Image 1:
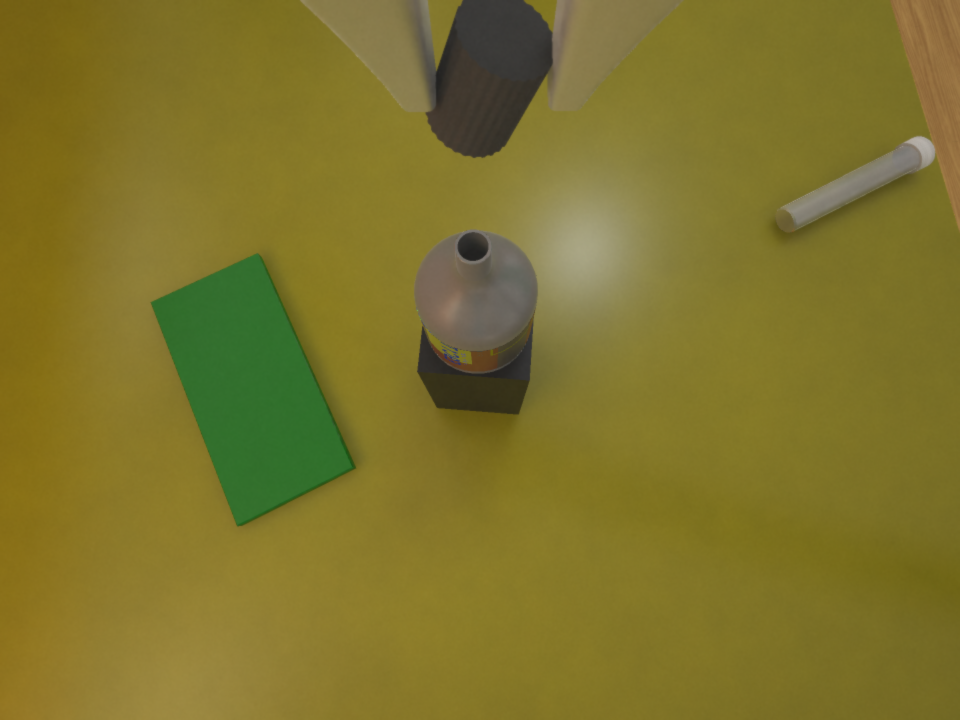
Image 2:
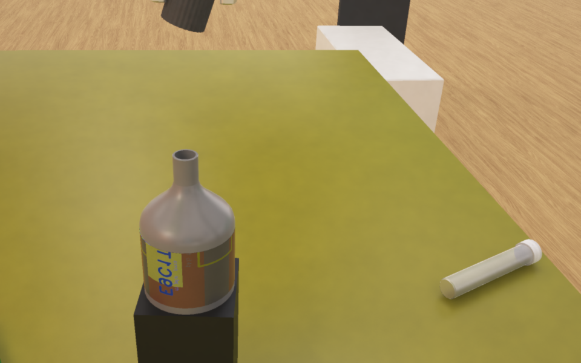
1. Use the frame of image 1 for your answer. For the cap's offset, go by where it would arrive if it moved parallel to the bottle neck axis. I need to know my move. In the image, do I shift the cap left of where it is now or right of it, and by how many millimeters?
Left of it, 0.9 mm
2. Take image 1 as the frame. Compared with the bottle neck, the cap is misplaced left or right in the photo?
Right
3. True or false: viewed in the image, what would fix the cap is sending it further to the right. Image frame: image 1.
False
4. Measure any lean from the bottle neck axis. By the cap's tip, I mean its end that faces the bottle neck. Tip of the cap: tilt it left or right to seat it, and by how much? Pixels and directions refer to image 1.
Right by 19°
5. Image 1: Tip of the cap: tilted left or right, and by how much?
Left by 19°
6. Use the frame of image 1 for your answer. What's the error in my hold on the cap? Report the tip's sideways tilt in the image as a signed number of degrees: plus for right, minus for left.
-19°
